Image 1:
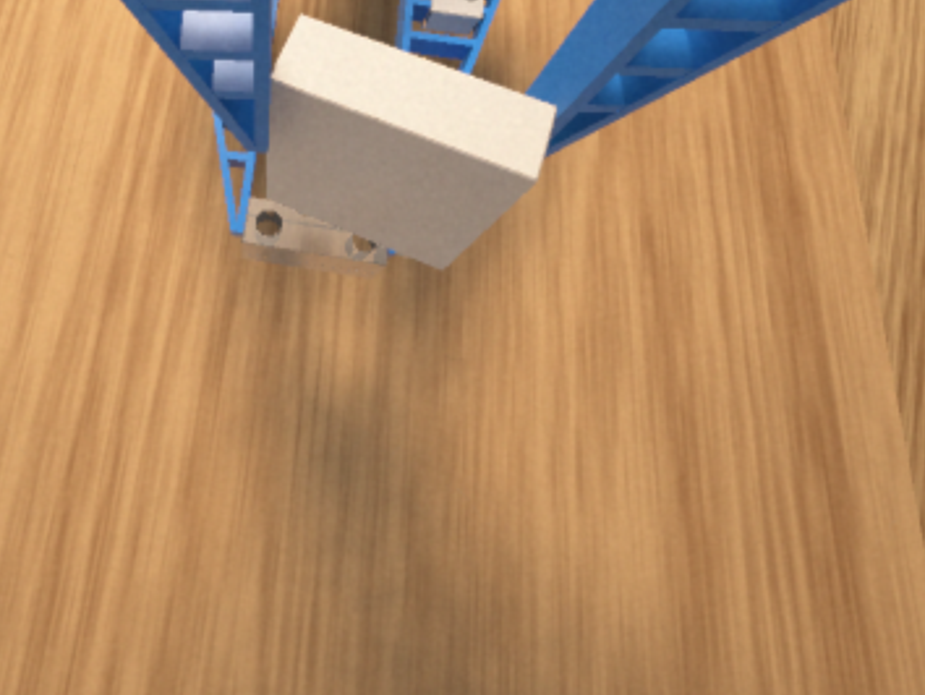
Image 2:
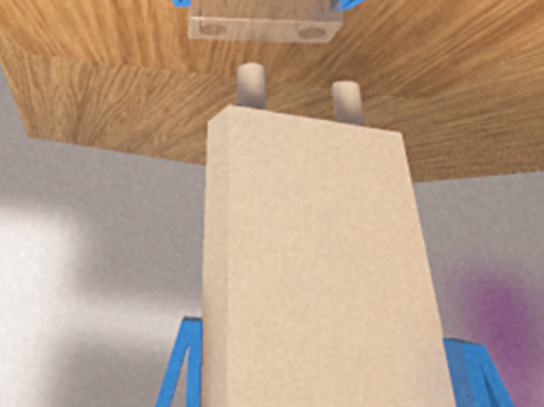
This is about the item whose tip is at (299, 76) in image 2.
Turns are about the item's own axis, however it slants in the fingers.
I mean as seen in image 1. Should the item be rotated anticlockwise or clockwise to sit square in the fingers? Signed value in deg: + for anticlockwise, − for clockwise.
21
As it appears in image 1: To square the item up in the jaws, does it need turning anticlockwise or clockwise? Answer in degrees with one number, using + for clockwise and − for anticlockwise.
-21
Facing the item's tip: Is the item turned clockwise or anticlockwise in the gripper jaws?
anticlockwise
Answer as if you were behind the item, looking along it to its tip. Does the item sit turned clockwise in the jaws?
yes
